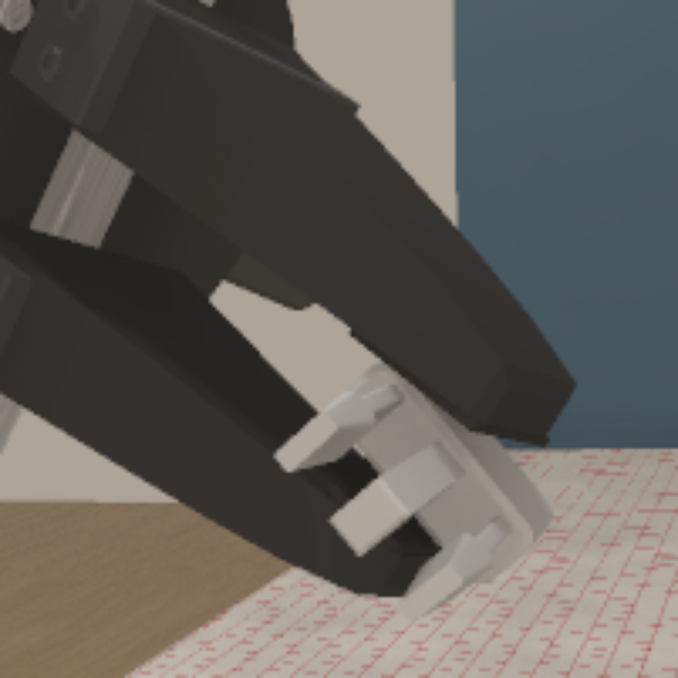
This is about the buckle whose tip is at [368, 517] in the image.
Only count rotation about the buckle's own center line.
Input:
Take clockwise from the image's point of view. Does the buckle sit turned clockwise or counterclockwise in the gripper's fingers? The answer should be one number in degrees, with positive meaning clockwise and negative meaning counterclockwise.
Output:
18
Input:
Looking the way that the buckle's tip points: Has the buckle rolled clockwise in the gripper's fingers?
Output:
no
